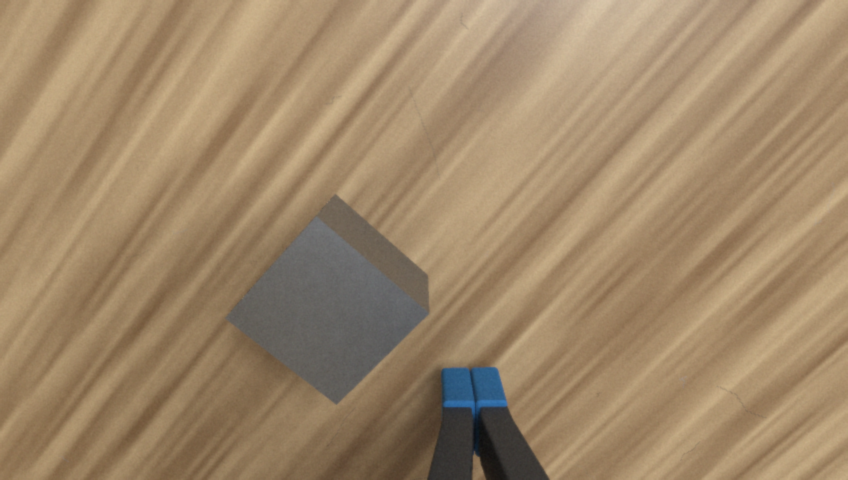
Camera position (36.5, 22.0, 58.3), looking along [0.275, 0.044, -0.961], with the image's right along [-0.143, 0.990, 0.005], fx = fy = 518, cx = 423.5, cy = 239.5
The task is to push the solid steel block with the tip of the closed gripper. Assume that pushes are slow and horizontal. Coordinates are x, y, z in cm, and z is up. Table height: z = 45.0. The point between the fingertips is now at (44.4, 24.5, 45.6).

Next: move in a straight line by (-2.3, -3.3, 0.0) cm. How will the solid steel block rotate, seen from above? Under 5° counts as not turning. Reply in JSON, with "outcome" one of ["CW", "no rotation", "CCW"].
{"outcome": "no rotation"}
